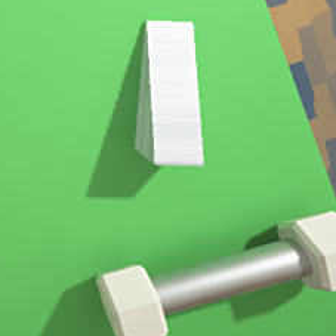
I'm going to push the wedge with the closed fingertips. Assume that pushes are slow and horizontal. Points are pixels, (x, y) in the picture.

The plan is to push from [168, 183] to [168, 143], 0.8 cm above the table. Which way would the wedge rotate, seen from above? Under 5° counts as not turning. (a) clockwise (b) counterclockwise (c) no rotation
c
